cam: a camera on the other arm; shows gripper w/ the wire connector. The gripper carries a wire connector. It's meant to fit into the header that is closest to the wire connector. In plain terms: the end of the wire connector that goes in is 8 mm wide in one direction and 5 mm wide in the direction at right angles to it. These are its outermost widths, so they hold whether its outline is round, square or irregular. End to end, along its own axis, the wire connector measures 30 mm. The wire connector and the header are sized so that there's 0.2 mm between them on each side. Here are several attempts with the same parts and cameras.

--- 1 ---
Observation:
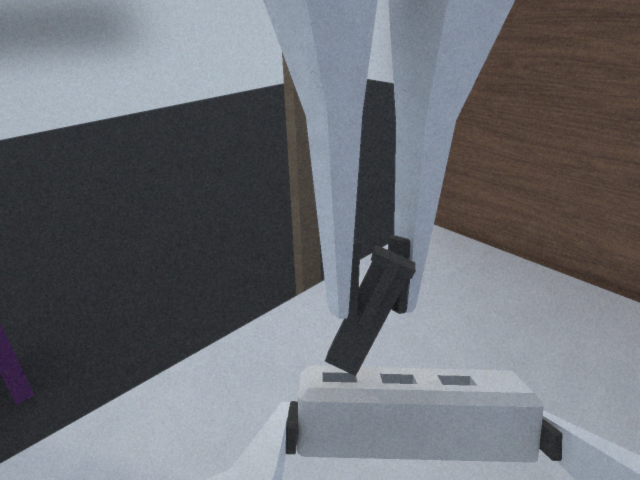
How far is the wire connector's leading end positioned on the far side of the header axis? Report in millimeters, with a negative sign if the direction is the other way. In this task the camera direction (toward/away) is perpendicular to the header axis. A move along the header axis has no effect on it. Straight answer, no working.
-2

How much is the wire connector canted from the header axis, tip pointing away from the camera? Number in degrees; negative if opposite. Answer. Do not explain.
12

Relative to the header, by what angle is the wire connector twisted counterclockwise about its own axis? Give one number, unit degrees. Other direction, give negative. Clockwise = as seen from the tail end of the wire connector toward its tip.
-9

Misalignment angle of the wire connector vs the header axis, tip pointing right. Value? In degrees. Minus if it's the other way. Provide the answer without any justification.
-21

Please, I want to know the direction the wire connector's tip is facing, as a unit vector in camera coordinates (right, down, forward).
[-0.38, 0.86, 0.34]

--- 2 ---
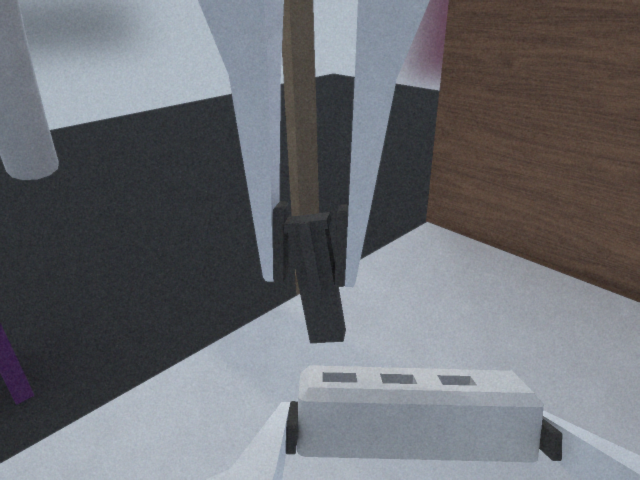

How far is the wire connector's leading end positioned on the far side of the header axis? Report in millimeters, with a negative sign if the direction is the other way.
-2

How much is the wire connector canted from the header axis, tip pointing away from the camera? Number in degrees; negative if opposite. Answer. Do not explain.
11

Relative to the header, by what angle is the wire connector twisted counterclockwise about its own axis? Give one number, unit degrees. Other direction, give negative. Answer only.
-10

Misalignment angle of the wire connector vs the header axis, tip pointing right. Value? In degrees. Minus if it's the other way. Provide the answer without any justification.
10

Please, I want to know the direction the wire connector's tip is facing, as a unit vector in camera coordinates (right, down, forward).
[0.16, 0.93, 0.33]

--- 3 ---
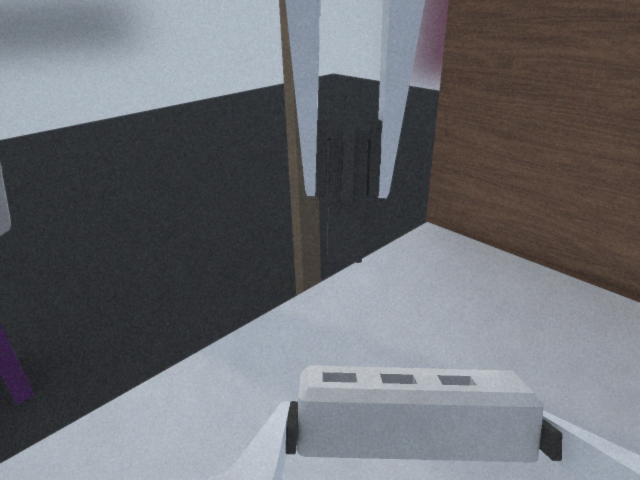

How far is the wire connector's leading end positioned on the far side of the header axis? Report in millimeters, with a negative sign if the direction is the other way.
0

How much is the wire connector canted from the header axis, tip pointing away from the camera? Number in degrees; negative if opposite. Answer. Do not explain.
0

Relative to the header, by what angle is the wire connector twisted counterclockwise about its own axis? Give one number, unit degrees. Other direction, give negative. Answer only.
0

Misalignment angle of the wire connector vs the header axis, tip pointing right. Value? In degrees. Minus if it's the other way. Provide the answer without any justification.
0

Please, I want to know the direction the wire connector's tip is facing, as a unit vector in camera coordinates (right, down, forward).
[-0.03, 0.99, 0.15]
